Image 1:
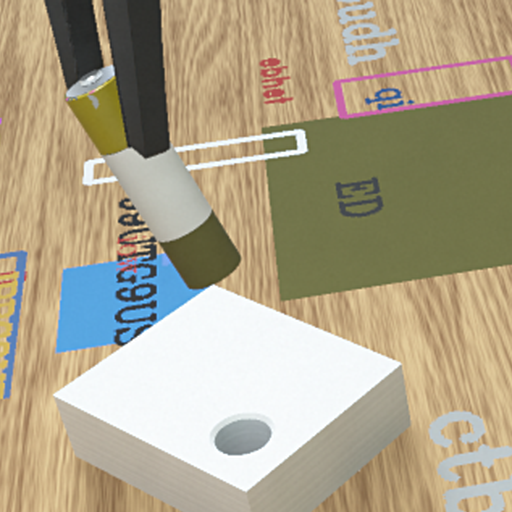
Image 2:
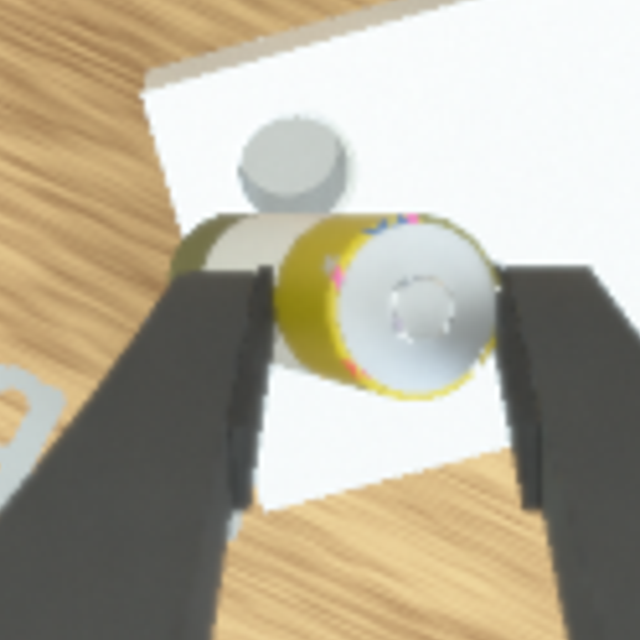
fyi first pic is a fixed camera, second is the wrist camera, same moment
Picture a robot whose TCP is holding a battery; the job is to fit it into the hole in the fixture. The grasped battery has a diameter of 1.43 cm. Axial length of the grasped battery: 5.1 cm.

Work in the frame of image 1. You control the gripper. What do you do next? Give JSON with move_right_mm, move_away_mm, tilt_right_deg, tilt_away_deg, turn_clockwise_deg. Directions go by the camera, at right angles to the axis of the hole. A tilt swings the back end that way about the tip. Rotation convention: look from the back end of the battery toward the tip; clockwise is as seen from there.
{"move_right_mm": -3.5, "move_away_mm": 8.1, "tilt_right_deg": 17, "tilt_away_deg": -11, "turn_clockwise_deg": 0}
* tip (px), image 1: x=214, y=272
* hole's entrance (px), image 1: x=242, y=433
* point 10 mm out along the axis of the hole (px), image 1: x=234, y=404
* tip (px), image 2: x=233, y=281
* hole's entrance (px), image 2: x=293, y=172
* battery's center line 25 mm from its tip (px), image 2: x=311, y=292
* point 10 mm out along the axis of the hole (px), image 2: x=297, y=188
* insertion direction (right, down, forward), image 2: [0.01, -0.19, 0.98]
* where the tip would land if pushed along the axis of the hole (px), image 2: x=228, y=175
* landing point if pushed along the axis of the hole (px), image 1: x=260, y=449

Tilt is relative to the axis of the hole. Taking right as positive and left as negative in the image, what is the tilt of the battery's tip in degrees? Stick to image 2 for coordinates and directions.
-15.5°

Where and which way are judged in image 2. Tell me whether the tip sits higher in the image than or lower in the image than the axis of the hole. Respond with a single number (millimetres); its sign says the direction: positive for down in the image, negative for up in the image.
0
